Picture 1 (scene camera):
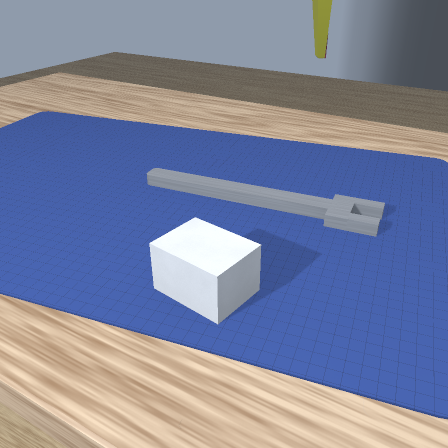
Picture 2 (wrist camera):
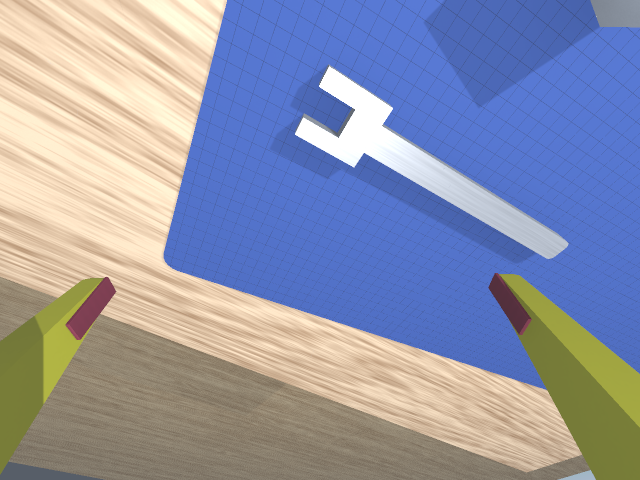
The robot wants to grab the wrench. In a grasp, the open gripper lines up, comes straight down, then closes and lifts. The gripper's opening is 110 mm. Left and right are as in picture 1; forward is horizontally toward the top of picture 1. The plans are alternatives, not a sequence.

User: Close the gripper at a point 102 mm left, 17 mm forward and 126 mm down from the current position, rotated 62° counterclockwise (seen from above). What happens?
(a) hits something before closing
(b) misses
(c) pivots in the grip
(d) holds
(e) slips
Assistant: d

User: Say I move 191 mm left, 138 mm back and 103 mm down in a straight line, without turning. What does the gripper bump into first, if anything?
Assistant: The plastic block
